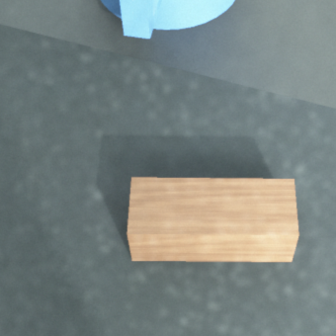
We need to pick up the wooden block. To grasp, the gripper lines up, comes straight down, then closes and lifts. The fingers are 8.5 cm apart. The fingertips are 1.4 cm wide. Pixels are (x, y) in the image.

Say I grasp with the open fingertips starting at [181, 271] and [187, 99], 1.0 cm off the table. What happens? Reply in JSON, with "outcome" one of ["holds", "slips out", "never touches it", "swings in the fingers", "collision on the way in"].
{"outcome": "holds"}
